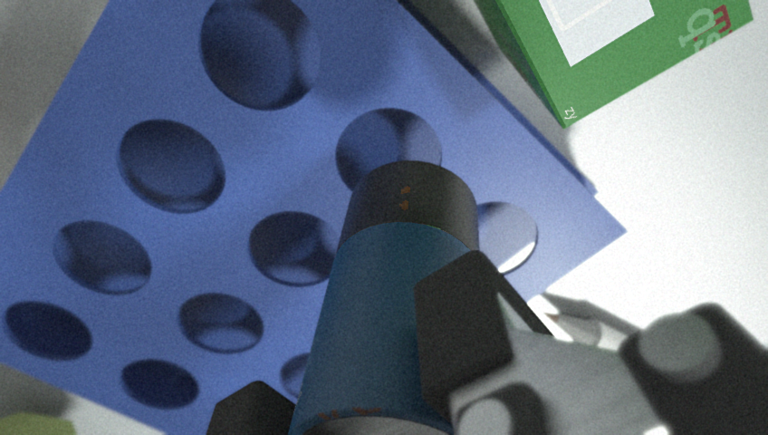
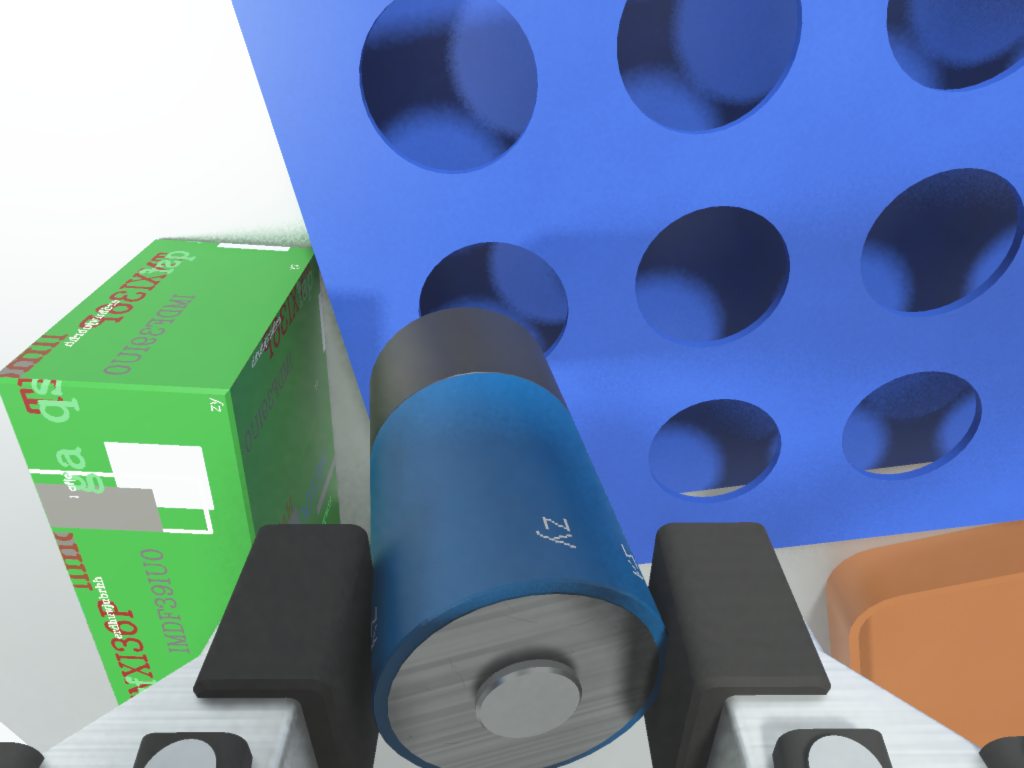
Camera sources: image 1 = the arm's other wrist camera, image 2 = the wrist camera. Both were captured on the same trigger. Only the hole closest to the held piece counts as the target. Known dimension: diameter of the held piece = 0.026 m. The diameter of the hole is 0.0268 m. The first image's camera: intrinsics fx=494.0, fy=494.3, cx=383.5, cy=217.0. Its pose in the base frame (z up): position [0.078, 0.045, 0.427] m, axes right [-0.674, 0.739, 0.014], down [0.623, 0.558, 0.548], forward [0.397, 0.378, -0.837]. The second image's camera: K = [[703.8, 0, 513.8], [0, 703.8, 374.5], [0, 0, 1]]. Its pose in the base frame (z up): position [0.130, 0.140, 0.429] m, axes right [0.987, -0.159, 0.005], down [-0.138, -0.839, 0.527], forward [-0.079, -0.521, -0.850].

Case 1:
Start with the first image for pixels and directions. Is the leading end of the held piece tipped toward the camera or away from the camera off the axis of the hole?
toward

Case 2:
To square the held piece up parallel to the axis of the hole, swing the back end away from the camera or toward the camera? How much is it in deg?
toward, 6.4°

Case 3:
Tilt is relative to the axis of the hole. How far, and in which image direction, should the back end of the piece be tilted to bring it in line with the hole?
7.7° to the right

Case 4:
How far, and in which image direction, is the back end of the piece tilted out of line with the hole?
7.7° to the left

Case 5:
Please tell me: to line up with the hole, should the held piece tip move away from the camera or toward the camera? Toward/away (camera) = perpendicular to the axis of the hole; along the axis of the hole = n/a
away

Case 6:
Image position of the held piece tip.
(412, 212)

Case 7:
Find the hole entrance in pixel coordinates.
(388, 159)

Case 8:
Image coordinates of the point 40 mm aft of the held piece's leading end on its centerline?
(394, 392)

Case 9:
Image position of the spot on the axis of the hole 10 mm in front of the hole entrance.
(389, 178)

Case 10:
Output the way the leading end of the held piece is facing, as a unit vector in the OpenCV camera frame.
[0.11, -0.64, 0.76]

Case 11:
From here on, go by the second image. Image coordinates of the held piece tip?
(460, 387)

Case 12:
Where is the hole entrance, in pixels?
(493, 312)

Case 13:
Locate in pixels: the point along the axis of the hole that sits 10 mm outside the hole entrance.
(492, 339)

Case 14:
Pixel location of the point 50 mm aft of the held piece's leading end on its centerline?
(527, 692)

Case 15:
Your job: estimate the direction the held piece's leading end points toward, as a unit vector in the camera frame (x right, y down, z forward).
[-0.18, -0.50, 0.85]

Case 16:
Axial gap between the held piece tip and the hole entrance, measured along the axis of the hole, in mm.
27.1 mm

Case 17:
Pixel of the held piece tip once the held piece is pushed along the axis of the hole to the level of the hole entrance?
(469, 304)

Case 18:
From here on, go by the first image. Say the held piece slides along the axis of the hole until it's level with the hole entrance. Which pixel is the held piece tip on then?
(405, 153)

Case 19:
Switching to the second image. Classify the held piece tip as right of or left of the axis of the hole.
left

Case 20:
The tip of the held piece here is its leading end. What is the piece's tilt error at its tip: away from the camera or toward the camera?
The tip is off by 2.0° away from the camera.

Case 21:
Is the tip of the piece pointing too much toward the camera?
No
